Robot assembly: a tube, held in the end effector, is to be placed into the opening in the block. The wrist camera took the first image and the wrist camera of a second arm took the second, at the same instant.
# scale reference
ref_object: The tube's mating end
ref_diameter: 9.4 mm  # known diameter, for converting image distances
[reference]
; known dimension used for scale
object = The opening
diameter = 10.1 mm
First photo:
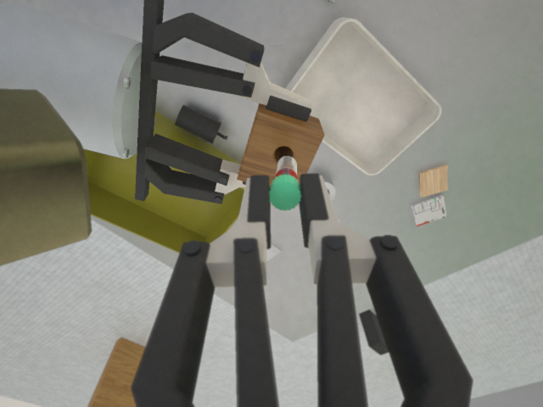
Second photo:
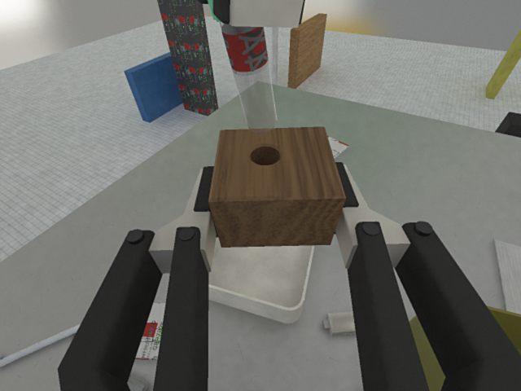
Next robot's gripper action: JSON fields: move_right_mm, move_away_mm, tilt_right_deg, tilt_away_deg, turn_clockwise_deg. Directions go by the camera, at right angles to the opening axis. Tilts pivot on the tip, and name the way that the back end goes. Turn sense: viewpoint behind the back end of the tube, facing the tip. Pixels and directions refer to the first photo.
{"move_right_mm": -1.7, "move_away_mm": 0.0, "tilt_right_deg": 2, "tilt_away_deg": 10, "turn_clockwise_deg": 0}
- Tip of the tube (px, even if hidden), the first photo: [287, 164]
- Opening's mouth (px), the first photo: [283, 155]
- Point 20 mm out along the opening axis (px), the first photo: [283, 174]
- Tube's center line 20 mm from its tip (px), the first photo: [286, 178]
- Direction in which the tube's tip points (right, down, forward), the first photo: [0.08, -0.43, 0.90]
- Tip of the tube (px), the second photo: [262, 123]
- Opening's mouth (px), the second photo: [265, 153]
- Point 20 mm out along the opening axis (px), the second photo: [263, 98]
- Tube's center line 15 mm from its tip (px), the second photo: [253, 78]
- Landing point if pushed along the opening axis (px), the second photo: [263, 150]
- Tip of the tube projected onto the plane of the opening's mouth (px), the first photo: [286, 155]
